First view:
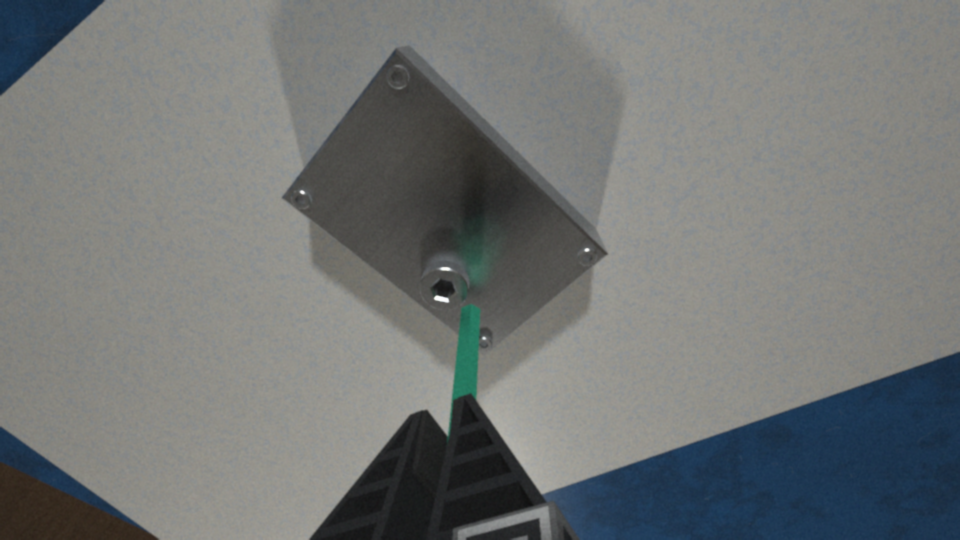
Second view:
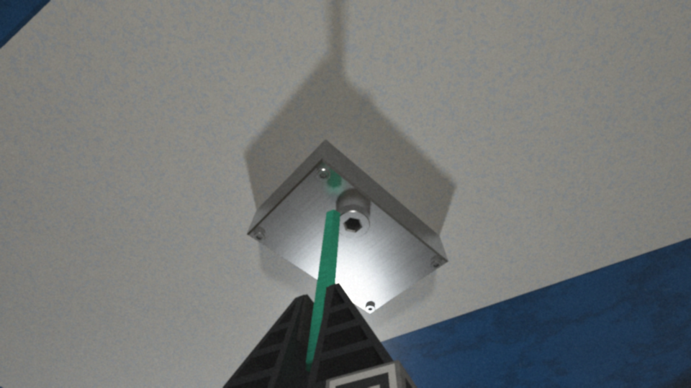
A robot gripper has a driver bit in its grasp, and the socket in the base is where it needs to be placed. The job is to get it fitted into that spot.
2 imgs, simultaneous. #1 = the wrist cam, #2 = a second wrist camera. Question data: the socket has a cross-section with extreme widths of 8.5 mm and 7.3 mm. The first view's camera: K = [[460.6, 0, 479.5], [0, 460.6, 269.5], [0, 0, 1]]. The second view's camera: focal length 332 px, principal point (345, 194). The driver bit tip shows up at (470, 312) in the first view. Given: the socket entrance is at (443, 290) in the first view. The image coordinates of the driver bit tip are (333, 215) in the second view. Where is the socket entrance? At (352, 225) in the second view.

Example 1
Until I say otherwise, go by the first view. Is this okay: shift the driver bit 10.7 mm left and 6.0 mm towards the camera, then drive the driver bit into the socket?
Not yet. Tilt the driver bit's rear end 2 degrees towards the camera, pivoting on its tip. Twist it 20 degrees counterclockwise, as seen from its rear end. Then make that move, and guide it straight in.
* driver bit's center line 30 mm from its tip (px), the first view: (466, 369)
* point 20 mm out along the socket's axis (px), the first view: (436, 321)
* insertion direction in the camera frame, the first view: [0.04, -0.46, 0.89]
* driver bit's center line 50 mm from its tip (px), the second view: (325, 292)
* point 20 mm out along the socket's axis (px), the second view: (353, 252)
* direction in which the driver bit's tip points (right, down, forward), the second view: [0.03, -0.50, 0.87]
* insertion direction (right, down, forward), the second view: [0.01, -0.54, 0.84]
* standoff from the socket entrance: 2.1 mm
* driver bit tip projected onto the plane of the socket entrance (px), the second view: (333, 212)
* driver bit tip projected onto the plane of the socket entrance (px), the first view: (471, 308)

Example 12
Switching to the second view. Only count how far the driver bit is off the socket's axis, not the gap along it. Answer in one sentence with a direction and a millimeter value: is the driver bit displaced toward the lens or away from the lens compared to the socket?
It is displaced 7.3 mm toward the lens.

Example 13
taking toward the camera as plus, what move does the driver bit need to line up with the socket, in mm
-7.3 mm

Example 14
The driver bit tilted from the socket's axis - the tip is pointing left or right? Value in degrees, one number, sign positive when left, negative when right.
-1
